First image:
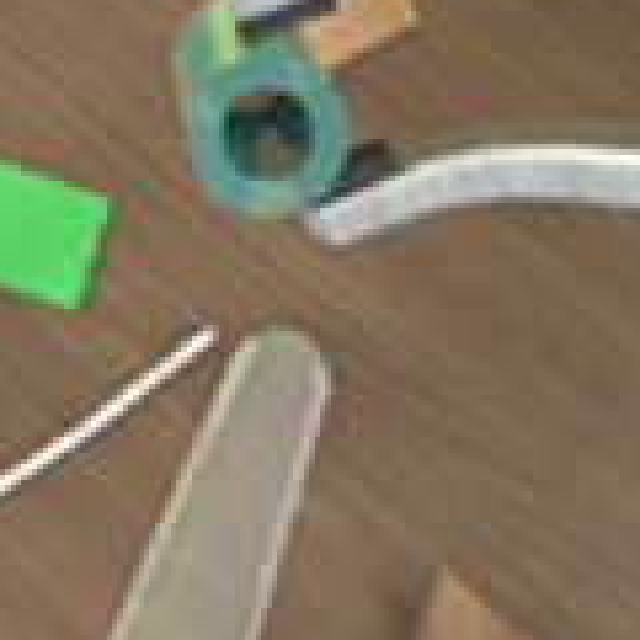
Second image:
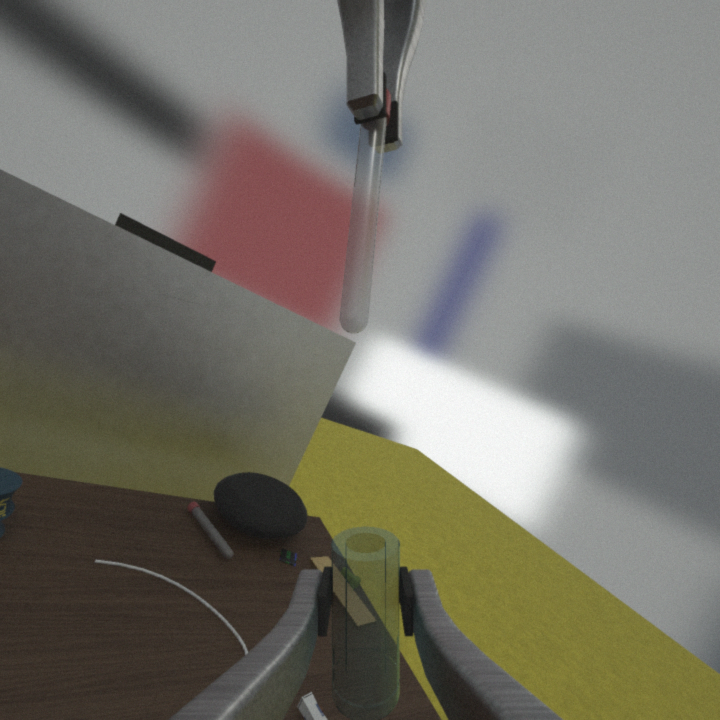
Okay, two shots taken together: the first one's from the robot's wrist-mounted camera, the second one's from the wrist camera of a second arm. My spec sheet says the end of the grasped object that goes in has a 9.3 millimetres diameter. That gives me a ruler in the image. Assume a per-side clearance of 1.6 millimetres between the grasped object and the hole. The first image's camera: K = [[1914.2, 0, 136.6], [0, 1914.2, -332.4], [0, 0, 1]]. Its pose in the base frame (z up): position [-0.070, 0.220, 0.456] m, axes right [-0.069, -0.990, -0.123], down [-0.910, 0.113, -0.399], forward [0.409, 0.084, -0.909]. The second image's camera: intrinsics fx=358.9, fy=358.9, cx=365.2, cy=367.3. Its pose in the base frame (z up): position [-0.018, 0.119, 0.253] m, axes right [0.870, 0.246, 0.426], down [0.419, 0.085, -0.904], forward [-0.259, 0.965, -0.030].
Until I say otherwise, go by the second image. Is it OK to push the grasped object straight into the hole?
No. Tilt the grasped object's tail end 5° left and 12° towards the camera, pivoting on its leading end. Move the grasped object 4.2 mm right and 6.2 mm towards the camera. Then push it straight in.
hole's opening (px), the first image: x=268, y=135
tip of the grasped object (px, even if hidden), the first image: x=284, y=365
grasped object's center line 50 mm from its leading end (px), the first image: x=196, y=608
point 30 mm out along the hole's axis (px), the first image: x=290, y=199
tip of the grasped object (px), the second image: x=352, y=332
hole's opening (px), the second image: x=365, y=542
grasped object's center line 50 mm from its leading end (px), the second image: x=366, y=195
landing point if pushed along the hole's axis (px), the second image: x=352, y=532
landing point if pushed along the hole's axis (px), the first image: x=236, y=182

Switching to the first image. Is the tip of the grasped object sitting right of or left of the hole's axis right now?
left

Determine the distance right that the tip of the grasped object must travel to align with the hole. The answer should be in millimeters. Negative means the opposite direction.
5.8
